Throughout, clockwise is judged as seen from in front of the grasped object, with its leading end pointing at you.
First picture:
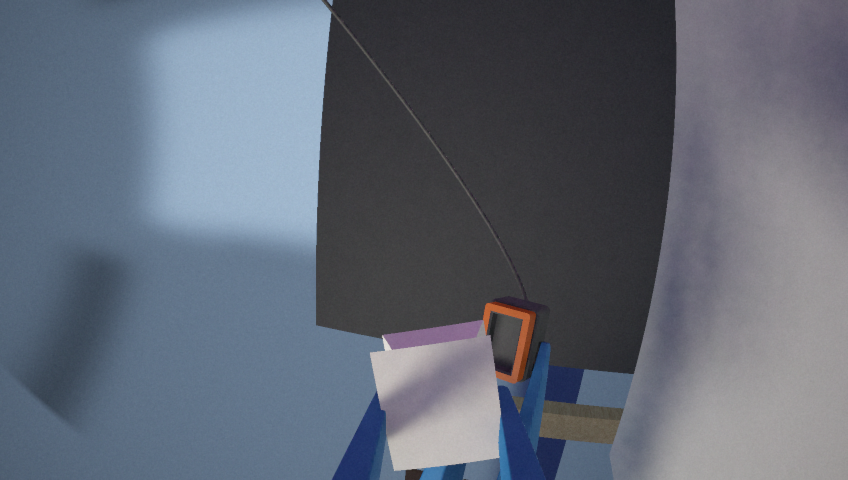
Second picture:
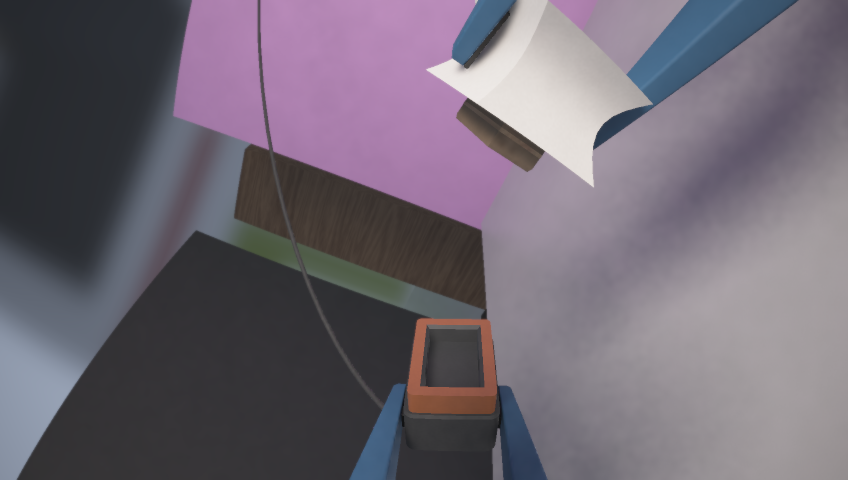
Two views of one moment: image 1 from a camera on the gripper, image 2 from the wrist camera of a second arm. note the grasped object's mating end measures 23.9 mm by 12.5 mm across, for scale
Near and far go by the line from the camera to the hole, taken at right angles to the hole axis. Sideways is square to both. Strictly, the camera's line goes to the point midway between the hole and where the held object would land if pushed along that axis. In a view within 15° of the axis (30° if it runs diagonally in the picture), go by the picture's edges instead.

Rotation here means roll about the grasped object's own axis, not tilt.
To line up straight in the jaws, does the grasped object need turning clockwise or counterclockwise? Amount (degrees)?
10° counterclockwise
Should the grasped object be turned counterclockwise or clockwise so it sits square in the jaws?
counterclockwise
